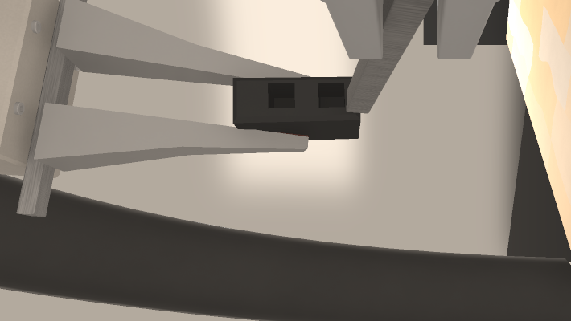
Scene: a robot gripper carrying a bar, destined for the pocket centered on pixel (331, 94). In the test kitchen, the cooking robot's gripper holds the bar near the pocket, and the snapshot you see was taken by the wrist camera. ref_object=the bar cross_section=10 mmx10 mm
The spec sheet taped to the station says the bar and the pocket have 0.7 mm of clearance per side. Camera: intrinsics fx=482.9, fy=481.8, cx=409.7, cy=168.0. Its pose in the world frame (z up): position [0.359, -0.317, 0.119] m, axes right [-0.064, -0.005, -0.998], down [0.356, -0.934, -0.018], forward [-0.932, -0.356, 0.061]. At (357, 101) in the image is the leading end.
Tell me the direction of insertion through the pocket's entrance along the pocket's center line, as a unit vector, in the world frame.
[-0.84, -0.51, 0.19]
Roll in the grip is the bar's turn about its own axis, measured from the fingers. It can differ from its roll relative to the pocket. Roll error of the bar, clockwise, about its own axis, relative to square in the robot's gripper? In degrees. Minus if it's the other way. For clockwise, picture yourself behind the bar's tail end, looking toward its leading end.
0
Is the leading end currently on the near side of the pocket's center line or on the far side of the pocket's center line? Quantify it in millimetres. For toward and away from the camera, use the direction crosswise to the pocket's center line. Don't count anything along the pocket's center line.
3.9 mm to the near side
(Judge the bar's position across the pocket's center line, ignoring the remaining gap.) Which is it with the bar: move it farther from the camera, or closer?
Move it farther from the camera, 3.9 mm.
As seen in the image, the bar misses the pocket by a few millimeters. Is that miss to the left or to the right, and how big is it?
To the right, 11.5 mm
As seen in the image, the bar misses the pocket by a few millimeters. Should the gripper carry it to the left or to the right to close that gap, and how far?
To the left, 11.5 mm
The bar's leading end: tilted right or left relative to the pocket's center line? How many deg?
7° left
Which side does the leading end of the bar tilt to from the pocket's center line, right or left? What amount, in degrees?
7° left
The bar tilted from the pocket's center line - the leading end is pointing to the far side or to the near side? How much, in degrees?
1° to the near side
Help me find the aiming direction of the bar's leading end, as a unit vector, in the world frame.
[-0.80, -0.51, 0.31]
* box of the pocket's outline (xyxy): [318, 82, 345, 107]
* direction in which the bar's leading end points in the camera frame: [-0.25, 0.19, 0.95]
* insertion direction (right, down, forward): [-0.13, 0.18, 0.98]
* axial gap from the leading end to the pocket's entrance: 2.9 mm
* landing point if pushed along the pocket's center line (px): (357, 103)
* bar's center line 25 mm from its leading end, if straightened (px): (359, 82)
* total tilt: 7°
